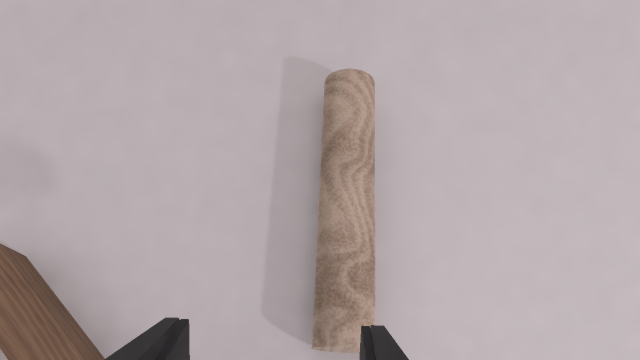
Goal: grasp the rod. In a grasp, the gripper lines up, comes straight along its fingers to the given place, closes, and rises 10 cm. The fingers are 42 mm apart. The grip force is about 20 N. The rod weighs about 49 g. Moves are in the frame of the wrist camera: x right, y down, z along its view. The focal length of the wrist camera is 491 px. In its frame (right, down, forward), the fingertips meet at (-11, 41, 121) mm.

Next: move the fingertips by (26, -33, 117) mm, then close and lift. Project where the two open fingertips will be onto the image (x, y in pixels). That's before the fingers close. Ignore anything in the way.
(308, 195) and (394, 198)

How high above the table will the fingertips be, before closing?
16 mm

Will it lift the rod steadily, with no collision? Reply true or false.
true

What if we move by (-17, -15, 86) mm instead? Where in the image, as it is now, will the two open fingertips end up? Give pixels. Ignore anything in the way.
(202, 238) and (301, 242)
